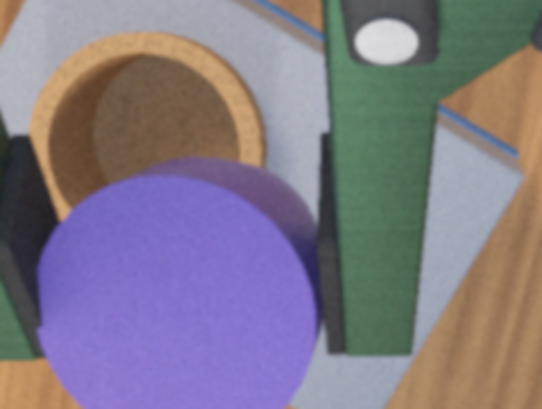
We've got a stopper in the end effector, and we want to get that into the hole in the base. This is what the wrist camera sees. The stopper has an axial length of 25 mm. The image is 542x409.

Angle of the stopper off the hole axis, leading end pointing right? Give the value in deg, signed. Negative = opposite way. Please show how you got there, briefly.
Leading end at (235, 248)
20 mm back along its center line: (187, 301)
If it were straight, that would be at (204, 279)
The difference has a component of 18.1 px left
At about 9.63 px/mm, that's 18.1 / 9.63 = 1.9 mm
Its back end leans asin(1.9 / 20) = 5° that way, so its leading end points right
=> 5
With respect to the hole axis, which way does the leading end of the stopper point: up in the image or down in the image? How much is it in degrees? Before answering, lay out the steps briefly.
Leading end at (235, 248)
20 mm back along its center line: (187, 301)
If it were straight, that would be at (204, 279)
The difference has a component of 22.2 px down in the image
At about 9.49 px/mm, that's 22.2 / 9.49 = 2.3 mm
Its back end leans asin(2.3 / 20) = 7° that way, so its leading end points up in the image
=> Up, 7 deg
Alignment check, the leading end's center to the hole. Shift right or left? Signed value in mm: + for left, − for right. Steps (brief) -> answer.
Leading end at (235, 248), hole at (143, 150)
Gap along the axis ≈ 34.8 mm
Pushed straight in, it lands at (272, 209)
Its miss has a component of 127.4 px right
Scale that way ≈ 6.96 px/mm
Offset = 127.4 / 6.96 = 18.3 mm
=> 18.3
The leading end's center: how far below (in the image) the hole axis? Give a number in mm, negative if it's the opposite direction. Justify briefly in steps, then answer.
Leading end at (235, 248), hole at (143, 150)
Gap along the axis ≈ 34.8 mm
Pushed straight in, it lands at (272, 209)
Its miss has a component of 58.7 px down in the image
Scale that way ≈ 6.95 px/mm
Offset = 58.7 / 6.95 = 8.4 mm
=> 8.4
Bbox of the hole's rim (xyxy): [48, 53, 239, 245]
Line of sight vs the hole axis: 14 deg
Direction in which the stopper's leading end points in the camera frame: [0.10, -0.27, 0.96]
